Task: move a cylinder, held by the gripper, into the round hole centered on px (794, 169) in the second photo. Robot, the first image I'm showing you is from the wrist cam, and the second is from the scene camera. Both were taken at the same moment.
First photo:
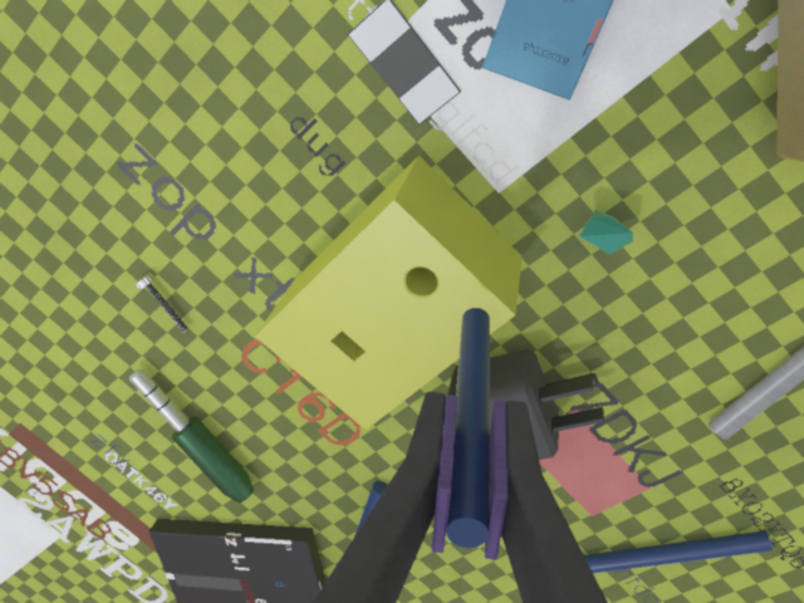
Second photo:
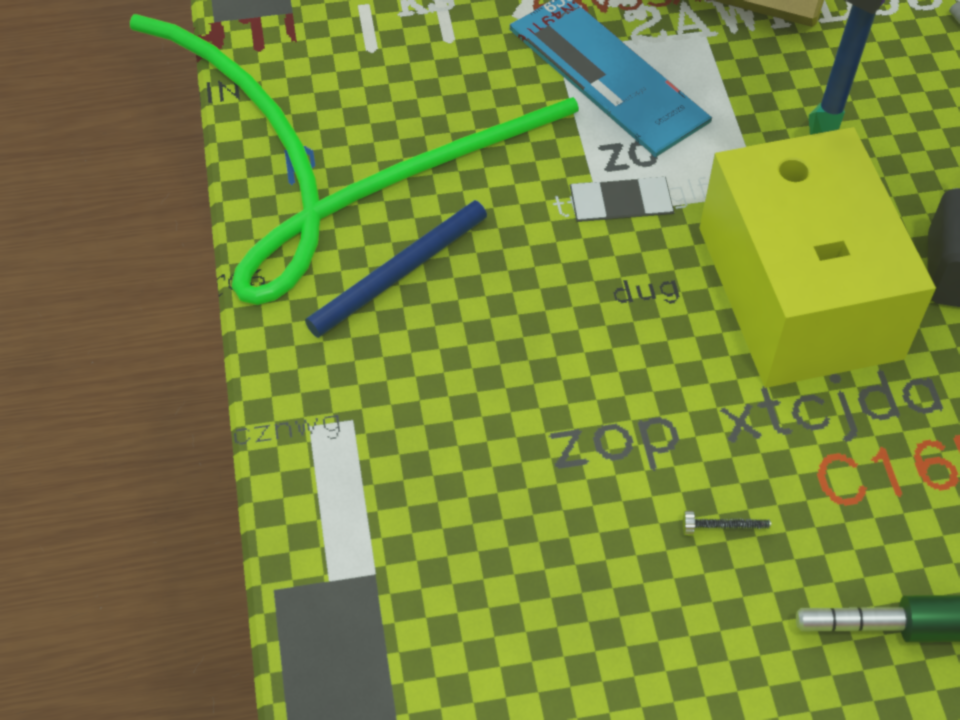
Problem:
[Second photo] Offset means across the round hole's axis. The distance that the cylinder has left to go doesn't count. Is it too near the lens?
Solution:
No
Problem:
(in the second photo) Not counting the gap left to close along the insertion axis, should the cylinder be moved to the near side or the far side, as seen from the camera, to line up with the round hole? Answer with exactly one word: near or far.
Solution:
near
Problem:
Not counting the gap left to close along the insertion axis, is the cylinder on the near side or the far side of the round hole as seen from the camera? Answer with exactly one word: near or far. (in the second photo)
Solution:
far
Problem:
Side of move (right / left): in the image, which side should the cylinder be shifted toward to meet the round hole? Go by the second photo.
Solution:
Left
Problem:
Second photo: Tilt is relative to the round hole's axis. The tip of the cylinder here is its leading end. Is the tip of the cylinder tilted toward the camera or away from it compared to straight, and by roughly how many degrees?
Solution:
Toward the camera, 5°
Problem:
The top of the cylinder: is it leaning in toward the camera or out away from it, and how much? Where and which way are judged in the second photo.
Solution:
Out away from the camera, 5 degrees
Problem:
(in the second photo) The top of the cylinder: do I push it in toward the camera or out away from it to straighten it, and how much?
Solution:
In toward the camera, 5 degrees
